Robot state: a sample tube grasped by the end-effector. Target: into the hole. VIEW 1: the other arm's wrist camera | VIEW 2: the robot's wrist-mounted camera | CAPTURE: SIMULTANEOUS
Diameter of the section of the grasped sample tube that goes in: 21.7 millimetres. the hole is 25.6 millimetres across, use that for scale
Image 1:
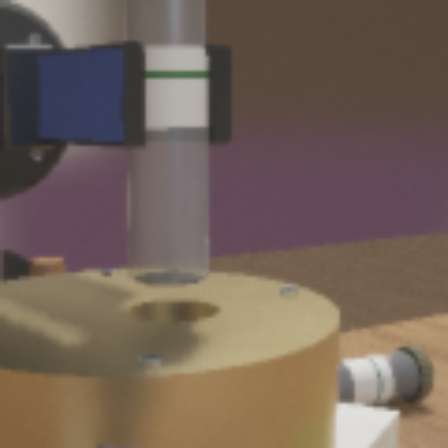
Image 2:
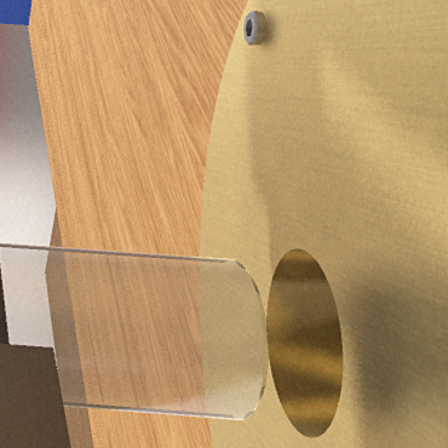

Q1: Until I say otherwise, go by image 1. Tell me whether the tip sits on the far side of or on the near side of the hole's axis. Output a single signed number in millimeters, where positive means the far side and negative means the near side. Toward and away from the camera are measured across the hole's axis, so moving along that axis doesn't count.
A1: 0.6

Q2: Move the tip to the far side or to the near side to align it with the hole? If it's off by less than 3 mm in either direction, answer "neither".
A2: neither
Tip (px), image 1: x=168, y=278
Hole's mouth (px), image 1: x=173, y=310
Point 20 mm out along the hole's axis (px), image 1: x=172, y=238
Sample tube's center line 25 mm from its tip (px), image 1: x=167, y=187
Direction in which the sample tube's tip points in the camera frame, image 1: [0.02, 0.98, 0.19]
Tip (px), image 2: x=241, y=338
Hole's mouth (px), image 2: x=301, y=340
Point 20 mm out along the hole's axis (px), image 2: x=160, y=329
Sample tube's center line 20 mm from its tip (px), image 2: x=100, y=327
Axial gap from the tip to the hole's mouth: 8.8 mm
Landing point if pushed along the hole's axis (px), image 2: x=305, y=342
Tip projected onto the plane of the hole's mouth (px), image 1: x=169, y=309

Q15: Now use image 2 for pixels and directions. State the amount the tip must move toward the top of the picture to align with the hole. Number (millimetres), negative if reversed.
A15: 0.3

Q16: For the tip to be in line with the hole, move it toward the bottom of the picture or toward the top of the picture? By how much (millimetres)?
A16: 0.3 mm up

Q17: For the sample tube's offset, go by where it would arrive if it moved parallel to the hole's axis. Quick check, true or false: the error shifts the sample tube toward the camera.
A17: True

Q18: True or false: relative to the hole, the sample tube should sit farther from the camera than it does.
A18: True
